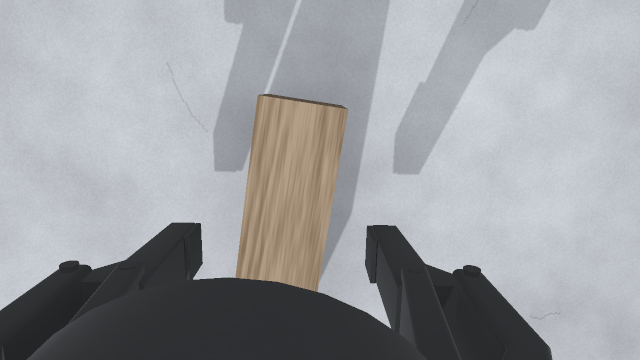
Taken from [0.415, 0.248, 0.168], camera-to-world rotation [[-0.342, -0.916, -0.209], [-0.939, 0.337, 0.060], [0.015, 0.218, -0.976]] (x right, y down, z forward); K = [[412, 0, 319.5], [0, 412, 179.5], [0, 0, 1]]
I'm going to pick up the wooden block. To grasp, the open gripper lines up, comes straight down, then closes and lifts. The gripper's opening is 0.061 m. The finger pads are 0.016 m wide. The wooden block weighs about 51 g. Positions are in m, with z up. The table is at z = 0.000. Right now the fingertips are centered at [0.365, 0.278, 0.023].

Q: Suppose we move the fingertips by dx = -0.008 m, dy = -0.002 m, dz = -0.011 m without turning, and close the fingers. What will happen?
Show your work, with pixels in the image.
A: Open fingertips: [222, 248] and [374, 250]
Their height above the table: 0.012 m
Way in: clear.
The fingers overlap it by 0.020 m from their tips.
Width at the pads: 0.030 m
Once gripped, the pads press on it head-on.
Weight: about 51 g
Center of mass: [287, 217], 0.015 m horizontally from the middle of where it's gripped
The pads can hold that.
Answer: It's held firmly, and lifts cleanly.

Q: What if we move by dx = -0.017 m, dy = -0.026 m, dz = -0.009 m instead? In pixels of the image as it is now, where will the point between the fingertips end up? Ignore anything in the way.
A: [362, 252]

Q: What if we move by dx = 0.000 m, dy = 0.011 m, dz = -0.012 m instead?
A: [261, 242]
